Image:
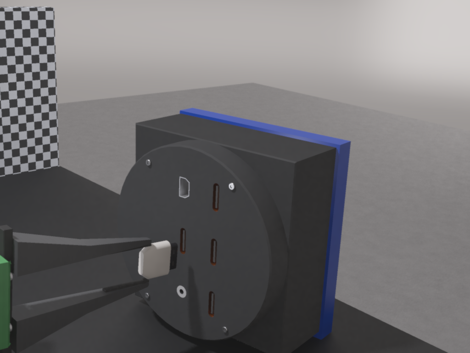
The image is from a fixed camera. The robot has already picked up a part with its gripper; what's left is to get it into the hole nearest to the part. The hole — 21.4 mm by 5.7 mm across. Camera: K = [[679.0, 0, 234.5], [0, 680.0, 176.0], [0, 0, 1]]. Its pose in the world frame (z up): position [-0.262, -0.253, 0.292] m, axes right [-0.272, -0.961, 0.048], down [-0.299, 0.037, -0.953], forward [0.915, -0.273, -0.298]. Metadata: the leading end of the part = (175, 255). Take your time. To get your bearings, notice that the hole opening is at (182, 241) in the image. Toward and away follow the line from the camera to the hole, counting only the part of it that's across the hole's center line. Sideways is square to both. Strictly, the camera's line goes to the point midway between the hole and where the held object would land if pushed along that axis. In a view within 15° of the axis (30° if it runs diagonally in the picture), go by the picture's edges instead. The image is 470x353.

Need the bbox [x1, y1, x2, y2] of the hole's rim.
[179, 227, 185, 254]
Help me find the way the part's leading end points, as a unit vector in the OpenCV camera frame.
[0.75, -0.10, 0.66]
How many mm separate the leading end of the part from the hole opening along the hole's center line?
11.8 mm
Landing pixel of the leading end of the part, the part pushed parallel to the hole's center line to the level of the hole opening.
(185, 251)
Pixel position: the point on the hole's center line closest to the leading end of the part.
(172, 245)
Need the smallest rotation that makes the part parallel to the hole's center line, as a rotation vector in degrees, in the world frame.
[-3, -2, 11]
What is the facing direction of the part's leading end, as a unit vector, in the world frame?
[0.43, -0.90, -0.06]
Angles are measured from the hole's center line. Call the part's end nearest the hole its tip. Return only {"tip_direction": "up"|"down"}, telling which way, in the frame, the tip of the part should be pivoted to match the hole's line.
{"tip_direction": "up"}
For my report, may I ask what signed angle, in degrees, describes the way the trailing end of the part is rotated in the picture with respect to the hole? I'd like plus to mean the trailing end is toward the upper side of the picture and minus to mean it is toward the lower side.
+9°
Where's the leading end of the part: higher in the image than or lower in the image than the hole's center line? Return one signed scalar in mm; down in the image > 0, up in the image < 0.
7.9
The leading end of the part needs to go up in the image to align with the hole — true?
Yes
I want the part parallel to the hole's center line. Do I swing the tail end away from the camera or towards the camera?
Towards
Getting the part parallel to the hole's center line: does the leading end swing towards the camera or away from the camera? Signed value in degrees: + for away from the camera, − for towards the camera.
8
